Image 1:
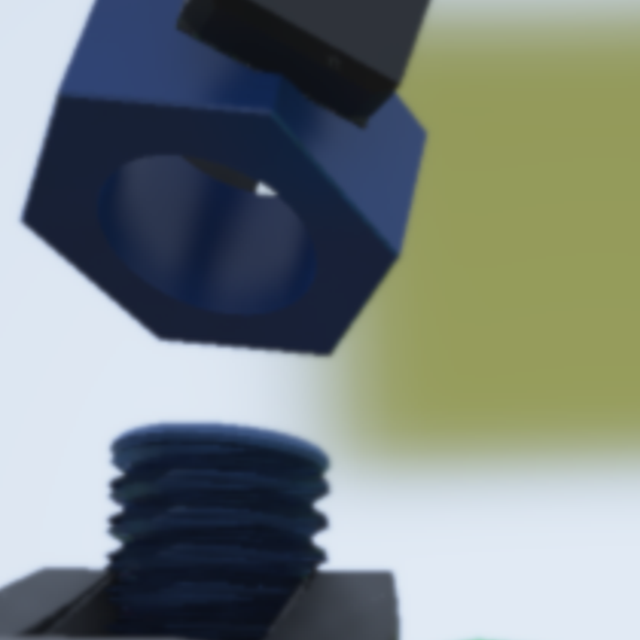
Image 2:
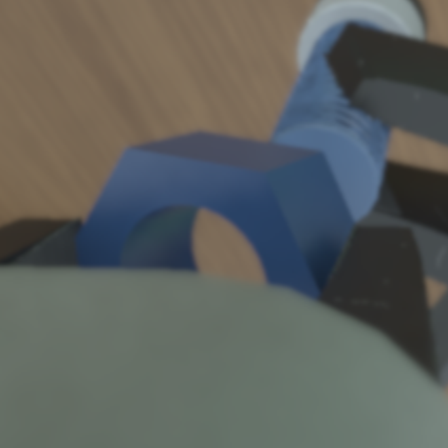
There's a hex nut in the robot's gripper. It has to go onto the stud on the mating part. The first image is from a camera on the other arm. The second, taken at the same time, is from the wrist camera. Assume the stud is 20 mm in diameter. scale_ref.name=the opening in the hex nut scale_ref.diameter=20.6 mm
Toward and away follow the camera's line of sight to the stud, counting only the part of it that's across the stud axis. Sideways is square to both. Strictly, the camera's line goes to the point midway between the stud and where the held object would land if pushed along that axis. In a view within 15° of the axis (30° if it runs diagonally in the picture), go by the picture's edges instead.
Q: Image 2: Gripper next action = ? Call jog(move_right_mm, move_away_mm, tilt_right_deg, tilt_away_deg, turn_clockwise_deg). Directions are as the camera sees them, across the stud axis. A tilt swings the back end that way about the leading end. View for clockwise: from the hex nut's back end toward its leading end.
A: jog(4.9, -2.6, 20, 10, 0)
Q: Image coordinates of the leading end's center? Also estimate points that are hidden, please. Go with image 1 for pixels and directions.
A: [208, 240]
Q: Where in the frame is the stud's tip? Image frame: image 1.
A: [223, 449]
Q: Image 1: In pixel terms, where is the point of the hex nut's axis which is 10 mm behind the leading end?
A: [231, 165]
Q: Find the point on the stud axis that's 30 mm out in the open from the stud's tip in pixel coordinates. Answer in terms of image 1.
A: [235, 134]
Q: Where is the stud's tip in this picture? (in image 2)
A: [319, 179]
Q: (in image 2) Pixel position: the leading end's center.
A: [257, 251]
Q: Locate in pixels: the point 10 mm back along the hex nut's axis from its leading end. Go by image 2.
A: [221, 269]
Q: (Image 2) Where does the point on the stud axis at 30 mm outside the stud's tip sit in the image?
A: [284, 282]
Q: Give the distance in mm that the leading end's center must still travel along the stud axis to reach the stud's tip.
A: 21 mm
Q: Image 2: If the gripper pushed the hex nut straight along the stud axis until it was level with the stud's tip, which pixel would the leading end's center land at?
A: [285, 181]
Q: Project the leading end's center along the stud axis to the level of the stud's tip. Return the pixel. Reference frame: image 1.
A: [199, 460]
